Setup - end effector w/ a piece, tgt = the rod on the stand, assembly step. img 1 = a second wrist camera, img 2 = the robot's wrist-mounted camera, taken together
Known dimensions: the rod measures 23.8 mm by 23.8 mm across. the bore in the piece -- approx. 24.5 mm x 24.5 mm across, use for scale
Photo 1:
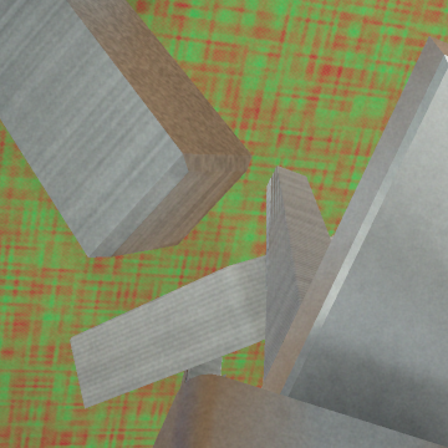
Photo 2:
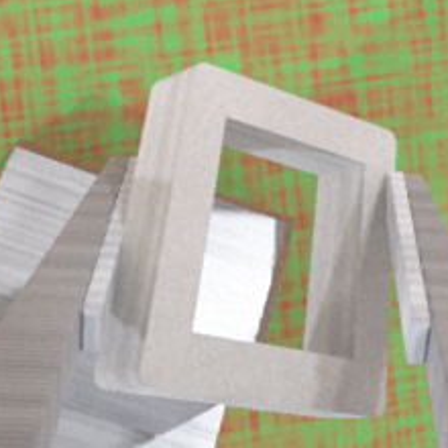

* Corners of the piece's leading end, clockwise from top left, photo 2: [153, 77], [350, 145], [331, 419], [89, 387]

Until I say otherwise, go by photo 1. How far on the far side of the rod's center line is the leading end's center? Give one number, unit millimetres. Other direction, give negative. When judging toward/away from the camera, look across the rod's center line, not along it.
0.8

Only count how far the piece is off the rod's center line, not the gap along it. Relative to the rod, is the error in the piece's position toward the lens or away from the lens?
Away from the lens
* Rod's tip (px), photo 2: [205, 268]

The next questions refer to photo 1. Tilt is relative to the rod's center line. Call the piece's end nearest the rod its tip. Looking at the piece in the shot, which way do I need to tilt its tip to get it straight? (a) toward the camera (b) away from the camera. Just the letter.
b

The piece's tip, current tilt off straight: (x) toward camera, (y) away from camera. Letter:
x
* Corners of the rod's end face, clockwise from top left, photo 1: [188, 171], [246, 171], [177, 245], [110, 257]

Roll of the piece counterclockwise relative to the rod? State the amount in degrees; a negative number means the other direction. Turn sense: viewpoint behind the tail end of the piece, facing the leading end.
11
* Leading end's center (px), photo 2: [241, 246]
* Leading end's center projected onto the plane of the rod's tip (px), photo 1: [176, 217]
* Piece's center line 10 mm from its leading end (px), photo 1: [240, 342]
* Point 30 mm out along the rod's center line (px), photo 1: [289, 358]
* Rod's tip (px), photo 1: [182, 211]
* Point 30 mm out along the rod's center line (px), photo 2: [267, 207]
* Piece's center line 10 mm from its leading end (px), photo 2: [287, 237]

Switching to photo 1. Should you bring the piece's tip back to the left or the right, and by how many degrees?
The left, 19°

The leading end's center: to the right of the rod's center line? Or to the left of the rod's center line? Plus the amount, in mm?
Left, 1.4 mm

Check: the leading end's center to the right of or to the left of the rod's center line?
Left
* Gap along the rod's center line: 13.6 mm
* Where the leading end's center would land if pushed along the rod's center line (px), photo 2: [215, 271]
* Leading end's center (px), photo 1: [222, 280]
